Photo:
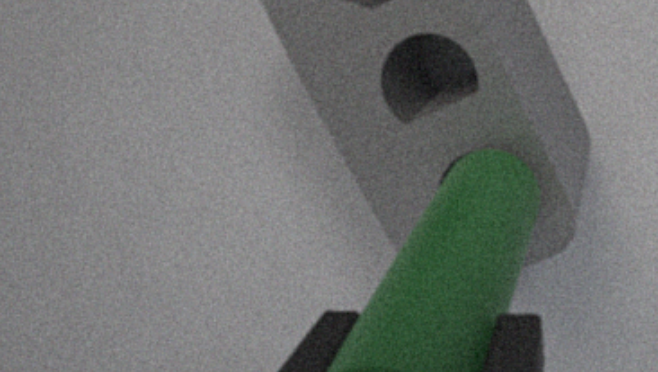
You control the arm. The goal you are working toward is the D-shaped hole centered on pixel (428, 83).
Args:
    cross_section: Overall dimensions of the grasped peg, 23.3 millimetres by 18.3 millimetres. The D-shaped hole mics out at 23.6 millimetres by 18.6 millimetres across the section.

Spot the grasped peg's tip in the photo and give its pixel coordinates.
(491, 196)

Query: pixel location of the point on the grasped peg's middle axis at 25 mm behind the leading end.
(471, 240)

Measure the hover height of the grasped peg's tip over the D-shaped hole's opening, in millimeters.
2

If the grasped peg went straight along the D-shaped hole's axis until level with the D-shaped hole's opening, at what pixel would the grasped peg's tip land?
(493, 192)

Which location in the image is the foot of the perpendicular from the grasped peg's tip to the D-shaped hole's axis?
(426, 85)

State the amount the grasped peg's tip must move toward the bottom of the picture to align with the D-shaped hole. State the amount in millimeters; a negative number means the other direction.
-27

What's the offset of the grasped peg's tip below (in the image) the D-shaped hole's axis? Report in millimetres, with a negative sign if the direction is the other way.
27

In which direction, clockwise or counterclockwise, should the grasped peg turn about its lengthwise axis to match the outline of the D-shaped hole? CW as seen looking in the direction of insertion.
counterclockwise

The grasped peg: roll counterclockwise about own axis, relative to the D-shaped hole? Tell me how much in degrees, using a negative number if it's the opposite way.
-23

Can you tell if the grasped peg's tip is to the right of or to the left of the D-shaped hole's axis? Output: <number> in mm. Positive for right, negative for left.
14

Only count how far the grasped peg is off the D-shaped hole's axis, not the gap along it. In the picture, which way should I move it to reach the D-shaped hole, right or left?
left

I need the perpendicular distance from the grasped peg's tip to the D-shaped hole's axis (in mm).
30
